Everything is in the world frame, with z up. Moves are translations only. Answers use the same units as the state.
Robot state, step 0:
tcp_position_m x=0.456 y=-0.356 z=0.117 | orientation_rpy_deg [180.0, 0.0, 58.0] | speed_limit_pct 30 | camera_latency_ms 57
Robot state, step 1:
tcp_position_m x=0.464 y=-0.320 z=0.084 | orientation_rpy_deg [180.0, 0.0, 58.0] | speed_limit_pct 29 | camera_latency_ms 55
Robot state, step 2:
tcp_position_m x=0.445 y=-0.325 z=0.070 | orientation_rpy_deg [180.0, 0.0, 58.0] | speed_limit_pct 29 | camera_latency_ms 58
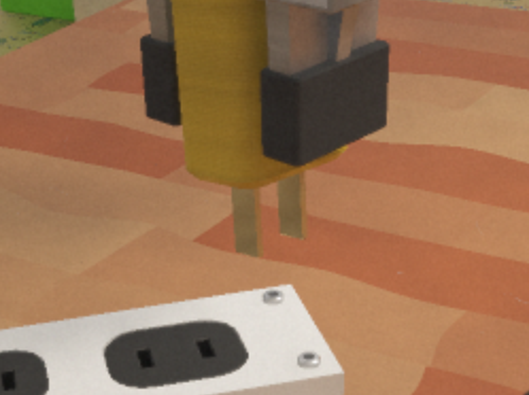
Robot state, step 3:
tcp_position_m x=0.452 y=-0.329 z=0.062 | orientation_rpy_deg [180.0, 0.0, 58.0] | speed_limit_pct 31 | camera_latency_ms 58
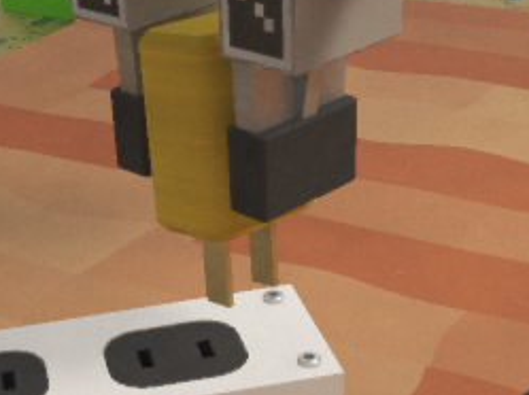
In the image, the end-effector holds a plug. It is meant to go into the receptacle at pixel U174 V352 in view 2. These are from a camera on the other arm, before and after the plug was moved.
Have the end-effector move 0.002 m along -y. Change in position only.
x=0.000 y=-0.002 z=0.000
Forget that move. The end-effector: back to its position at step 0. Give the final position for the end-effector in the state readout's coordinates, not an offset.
x=0.456 y=-0.356 z=0.117
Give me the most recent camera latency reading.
58 ms
